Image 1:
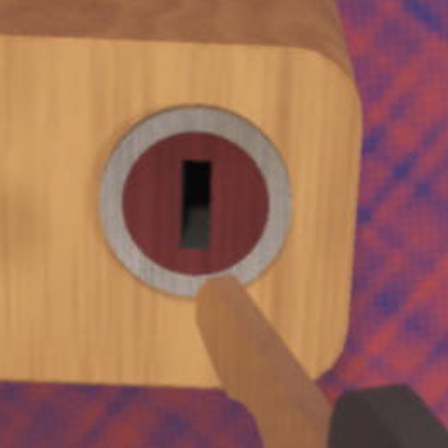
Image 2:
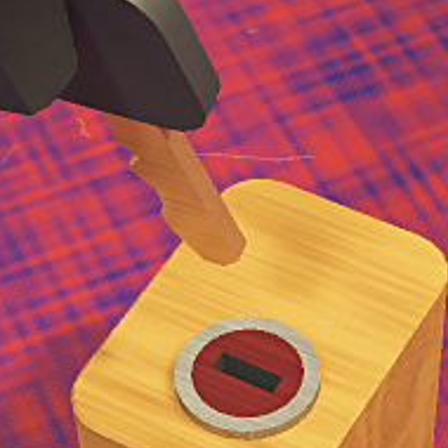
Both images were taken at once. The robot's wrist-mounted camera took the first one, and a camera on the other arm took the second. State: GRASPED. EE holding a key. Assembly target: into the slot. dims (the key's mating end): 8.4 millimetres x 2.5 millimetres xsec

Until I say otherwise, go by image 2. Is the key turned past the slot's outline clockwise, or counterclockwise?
counterclockwise

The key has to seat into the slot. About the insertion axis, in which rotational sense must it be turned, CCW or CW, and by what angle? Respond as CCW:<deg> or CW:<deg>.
CW:2.3

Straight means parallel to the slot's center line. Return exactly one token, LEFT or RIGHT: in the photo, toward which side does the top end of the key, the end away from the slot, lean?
LEFT

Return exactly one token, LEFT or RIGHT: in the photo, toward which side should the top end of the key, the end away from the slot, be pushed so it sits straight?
RIGHT

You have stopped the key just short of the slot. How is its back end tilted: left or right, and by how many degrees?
Left, 15.0°

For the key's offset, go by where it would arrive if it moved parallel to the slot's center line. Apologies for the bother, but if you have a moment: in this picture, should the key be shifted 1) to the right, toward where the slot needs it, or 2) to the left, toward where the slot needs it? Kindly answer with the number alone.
1

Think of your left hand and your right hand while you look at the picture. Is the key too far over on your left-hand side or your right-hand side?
It's too far over on the left-hand side.

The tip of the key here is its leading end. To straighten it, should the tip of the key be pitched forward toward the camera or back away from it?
The tip should be pitched forward toward the camera.

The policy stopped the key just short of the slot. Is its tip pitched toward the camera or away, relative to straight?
Its tip is pitched away from the camera.
